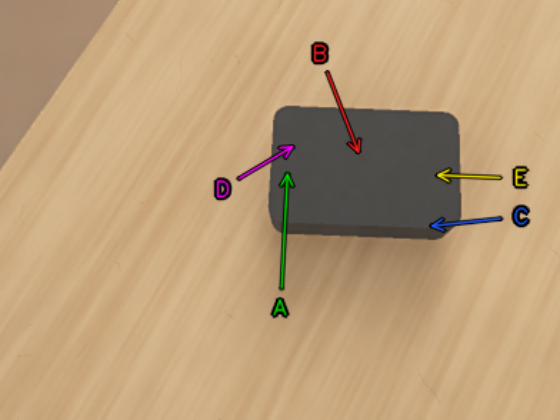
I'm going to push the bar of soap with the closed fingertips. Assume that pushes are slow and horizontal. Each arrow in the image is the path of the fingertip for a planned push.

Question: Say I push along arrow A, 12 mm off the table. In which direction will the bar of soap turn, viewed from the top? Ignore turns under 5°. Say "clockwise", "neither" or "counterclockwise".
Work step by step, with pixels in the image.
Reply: The push goes from (281, 288) to (287, 174).
In the image, it goes mostly up.
The center of mass is at (362, 173).
The push's line passes left of the center of mass.
Pushing up, left of the center of mass, turns it clockwise.
Answer: clockwise
